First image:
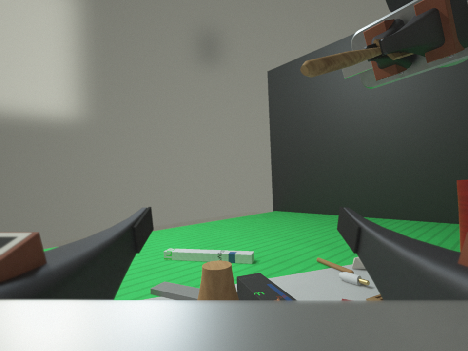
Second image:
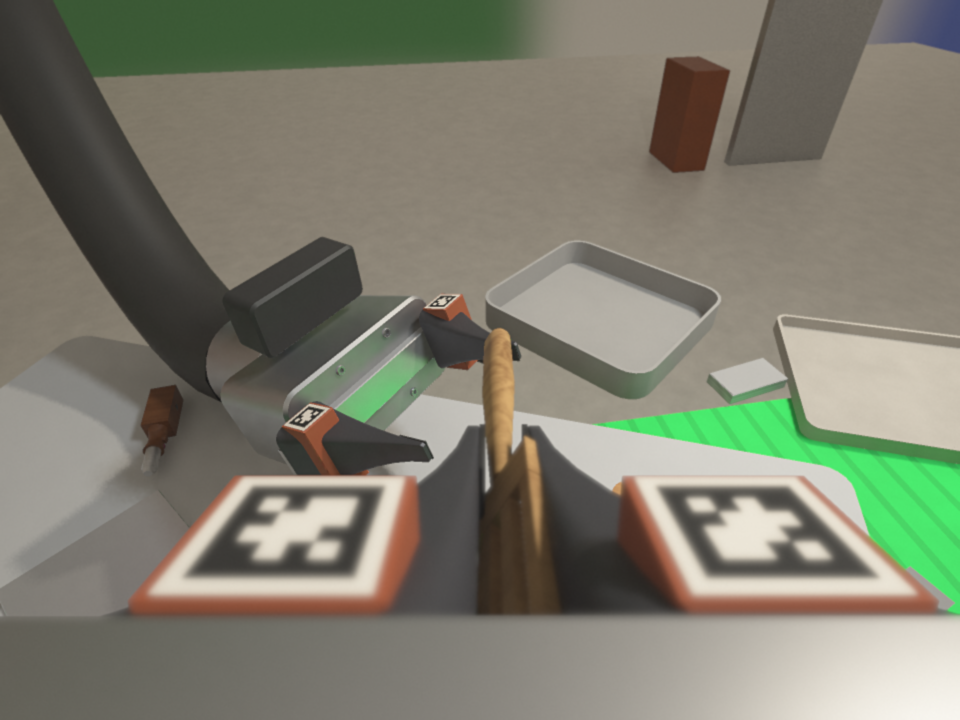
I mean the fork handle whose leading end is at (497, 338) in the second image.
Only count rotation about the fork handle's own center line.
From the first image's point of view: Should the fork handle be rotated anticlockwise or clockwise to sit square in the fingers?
Clockwise
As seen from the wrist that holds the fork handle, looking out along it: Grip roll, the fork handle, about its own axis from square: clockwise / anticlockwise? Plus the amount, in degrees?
30 degrees clockwise
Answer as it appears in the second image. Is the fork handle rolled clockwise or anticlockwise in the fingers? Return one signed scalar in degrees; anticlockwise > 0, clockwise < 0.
-30
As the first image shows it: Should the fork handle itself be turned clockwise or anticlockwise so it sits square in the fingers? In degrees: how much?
30 degrees clockwise
